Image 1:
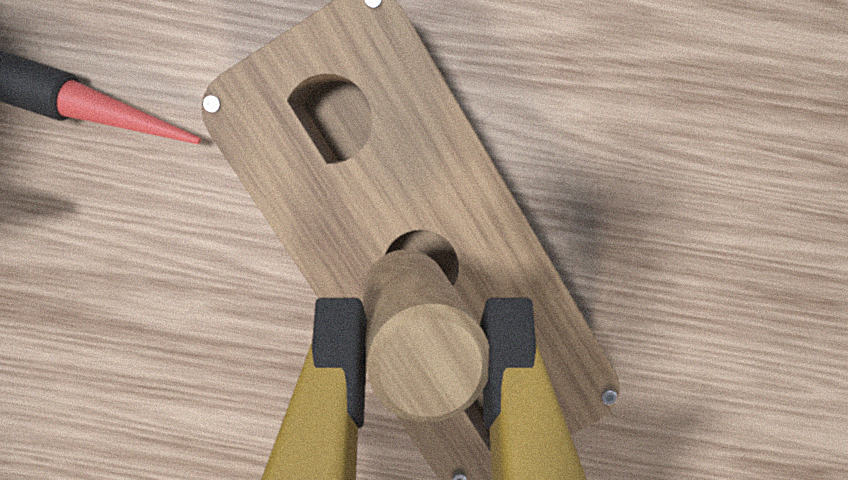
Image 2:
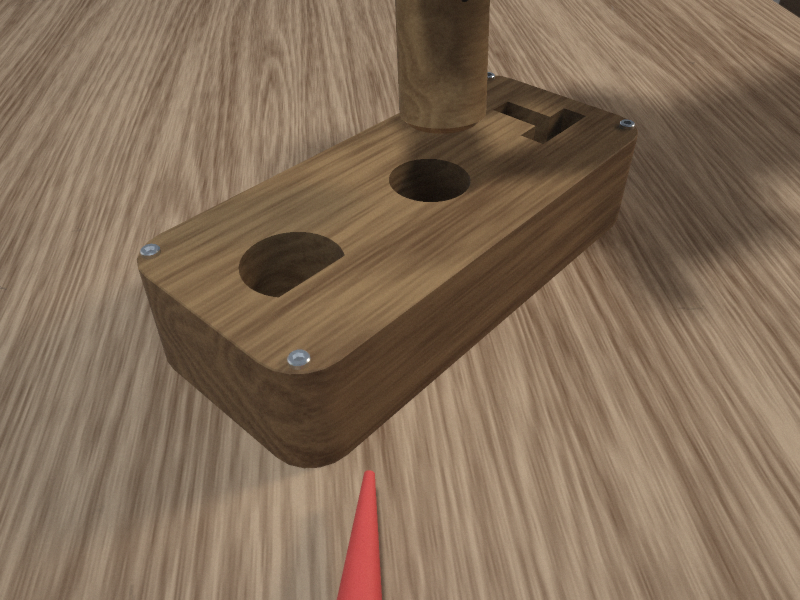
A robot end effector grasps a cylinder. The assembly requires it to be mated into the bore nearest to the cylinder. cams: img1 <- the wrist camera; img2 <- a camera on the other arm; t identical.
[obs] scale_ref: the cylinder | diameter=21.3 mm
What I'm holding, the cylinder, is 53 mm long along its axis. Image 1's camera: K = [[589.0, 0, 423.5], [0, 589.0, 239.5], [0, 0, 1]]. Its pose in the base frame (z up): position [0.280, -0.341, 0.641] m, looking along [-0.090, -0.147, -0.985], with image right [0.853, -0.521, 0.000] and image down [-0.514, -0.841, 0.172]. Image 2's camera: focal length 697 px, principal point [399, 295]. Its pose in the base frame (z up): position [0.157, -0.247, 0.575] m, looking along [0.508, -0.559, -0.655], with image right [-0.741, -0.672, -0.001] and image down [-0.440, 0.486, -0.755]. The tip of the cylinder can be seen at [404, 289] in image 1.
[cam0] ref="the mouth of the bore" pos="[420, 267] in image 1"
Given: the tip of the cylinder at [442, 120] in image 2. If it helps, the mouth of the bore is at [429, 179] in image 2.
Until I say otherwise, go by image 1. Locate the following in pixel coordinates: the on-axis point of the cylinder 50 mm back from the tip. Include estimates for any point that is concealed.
[429, 361]

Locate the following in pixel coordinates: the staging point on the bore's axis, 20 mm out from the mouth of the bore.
[420, 284]

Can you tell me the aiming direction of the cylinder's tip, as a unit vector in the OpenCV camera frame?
[-0.12, -0.17, 0.98]

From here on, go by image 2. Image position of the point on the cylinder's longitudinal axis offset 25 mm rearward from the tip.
[442, 13]

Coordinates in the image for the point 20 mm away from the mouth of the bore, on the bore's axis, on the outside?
[431, 110]

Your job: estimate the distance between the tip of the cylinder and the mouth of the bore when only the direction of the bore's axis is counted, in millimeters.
19.0 mm

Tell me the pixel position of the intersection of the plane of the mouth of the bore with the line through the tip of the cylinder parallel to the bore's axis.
[439, 186]

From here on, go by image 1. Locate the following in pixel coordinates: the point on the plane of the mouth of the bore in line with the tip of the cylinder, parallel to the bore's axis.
[406, 272]

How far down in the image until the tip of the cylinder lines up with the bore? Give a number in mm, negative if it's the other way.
-1.5

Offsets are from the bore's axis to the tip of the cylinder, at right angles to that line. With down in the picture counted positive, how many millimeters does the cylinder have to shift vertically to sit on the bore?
-1.5 mm

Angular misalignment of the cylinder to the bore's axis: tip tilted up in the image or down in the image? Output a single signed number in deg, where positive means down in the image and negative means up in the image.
0

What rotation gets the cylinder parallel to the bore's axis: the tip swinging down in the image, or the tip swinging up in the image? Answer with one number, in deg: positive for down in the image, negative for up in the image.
0

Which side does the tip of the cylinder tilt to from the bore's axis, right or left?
Left

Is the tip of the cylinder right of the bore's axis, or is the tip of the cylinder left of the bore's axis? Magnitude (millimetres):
Left, 4.1 mm

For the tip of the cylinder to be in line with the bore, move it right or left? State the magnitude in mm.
Right, 4.1 mm

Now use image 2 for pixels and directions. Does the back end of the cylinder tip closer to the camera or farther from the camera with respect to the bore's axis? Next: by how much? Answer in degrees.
Farther, 6°
